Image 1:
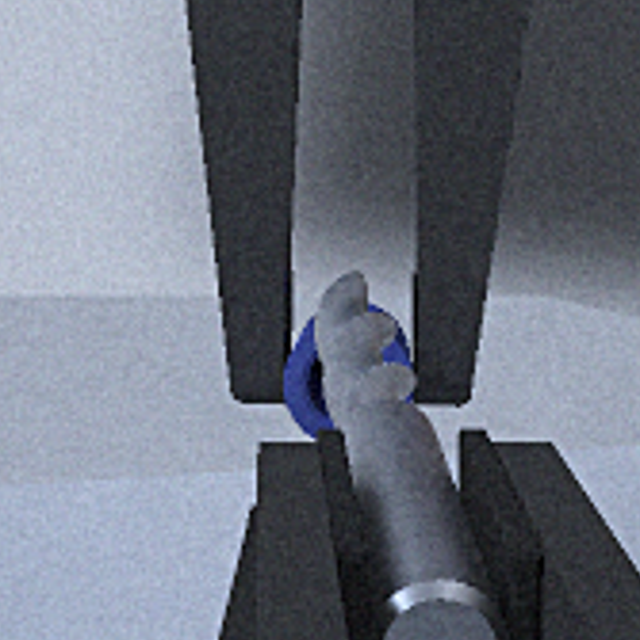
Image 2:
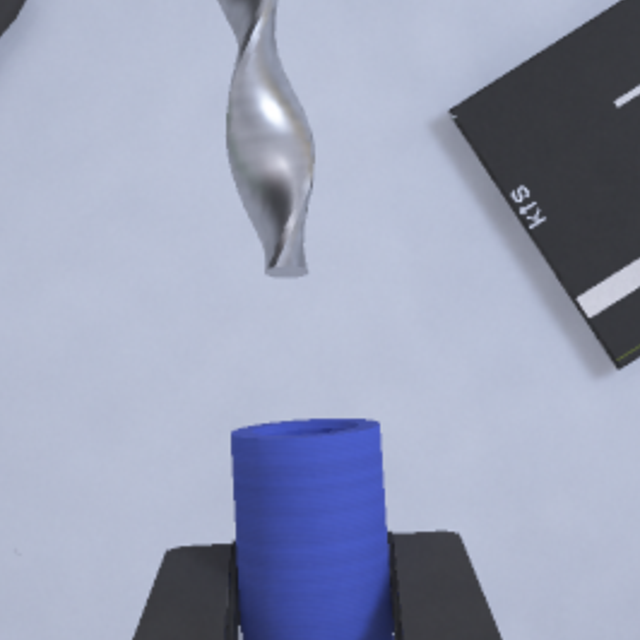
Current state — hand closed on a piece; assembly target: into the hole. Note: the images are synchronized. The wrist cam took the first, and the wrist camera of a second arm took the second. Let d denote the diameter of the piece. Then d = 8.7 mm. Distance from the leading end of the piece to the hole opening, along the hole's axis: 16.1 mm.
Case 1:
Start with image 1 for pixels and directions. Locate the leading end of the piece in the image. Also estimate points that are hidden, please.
[348, 308]
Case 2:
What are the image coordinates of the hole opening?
[347, 384]
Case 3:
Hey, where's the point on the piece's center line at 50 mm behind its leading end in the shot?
[381, 430]
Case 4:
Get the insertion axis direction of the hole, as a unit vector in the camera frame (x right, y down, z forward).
[0.08, -0.01, 1.00]
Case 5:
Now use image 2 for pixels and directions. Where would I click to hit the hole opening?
[305, 427]
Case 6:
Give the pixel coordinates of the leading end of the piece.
[287, 272]
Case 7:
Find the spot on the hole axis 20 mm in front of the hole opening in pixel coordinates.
[293, 236]
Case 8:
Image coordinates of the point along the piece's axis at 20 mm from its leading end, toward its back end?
[261, 76]
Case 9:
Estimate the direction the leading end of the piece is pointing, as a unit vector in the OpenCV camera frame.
[0.14, 0.97, -0.22]
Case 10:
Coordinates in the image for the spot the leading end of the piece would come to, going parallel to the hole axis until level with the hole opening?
[297, 441]
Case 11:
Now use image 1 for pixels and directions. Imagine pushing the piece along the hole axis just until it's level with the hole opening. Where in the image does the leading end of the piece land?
[351, 297]
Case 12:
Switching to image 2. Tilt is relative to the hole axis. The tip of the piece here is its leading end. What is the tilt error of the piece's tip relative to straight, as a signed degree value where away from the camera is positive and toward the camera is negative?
-8°
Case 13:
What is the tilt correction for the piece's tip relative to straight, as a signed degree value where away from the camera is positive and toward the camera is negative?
+8°
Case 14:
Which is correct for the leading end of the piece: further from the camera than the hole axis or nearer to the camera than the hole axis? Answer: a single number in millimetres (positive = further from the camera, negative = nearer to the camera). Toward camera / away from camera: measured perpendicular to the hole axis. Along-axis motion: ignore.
-10.5
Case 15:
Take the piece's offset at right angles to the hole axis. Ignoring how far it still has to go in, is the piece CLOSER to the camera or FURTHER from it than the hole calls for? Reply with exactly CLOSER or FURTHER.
CLOSER
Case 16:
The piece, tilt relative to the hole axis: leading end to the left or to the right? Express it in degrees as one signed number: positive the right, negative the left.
4
